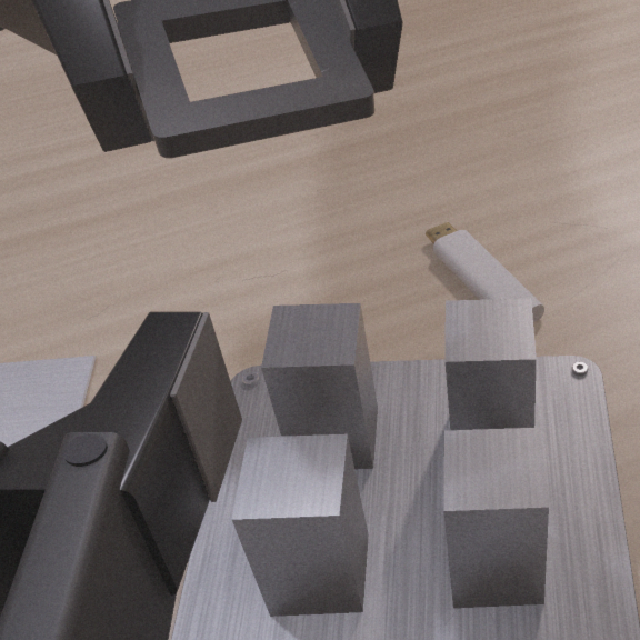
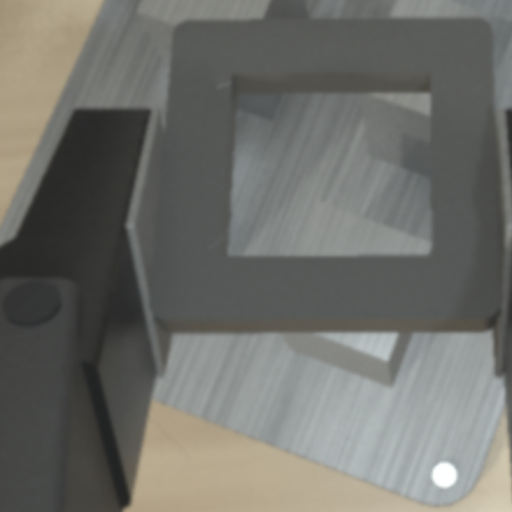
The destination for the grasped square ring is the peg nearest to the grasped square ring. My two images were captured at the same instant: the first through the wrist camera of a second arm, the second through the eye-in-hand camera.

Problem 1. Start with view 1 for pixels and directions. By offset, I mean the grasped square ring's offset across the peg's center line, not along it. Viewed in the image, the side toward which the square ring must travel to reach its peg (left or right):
Right

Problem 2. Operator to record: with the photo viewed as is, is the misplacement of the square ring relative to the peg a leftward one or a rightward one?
Leftward

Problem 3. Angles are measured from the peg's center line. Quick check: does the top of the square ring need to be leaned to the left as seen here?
Yes.

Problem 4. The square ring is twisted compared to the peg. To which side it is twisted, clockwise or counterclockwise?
Counterclockwise

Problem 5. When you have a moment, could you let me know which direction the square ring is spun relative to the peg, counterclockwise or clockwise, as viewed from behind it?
Counterclockwise

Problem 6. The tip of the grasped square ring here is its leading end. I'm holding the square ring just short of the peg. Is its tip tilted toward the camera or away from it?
Away from the camera.

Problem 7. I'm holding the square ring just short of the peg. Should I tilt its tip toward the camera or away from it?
Toward the camera.

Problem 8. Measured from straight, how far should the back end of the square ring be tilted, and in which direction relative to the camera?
10.1°, away from the camera

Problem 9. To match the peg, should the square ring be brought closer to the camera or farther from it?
Closer

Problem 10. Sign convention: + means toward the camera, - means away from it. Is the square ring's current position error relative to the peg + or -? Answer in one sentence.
The error is -.

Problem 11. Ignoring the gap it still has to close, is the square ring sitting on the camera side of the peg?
No
